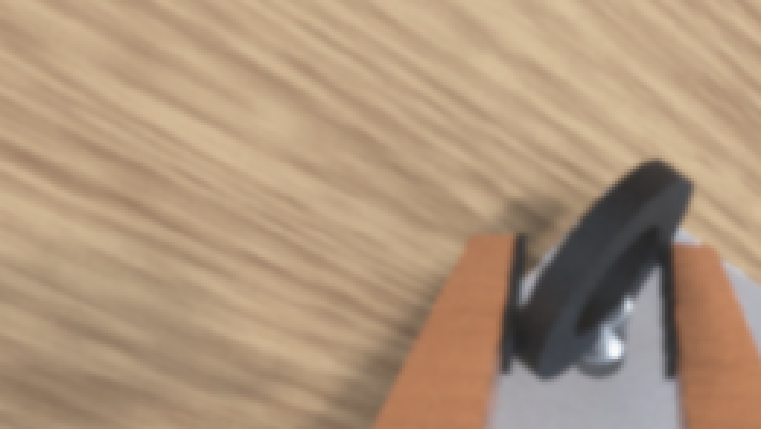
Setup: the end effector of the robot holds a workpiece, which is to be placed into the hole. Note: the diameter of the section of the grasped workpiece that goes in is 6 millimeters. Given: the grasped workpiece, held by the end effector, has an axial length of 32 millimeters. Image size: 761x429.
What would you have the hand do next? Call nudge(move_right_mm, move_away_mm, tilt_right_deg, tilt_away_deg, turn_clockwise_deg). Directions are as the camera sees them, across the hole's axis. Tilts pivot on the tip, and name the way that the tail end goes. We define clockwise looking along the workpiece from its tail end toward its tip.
nudge(0.0, 0.0, 0, 0, 0)
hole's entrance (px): (598, 352)
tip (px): (599, 338)
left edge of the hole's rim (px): (570, 350)
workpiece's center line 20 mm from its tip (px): (603, 268)
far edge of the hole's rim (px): (599, 326)
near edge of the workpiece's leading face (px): (597, 363)
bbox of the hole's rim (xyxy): [570, 326, 625, 378]
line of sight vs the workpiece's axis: 20 deg
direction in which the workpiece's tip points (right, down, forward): [-0.09, 0.43, 0.90]
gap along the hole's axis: 4.8 mm
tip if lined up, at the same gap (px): (599, 338)
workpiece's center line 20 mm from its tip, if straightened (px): (603, 267)
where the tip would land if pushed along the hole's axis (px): (598, 352)
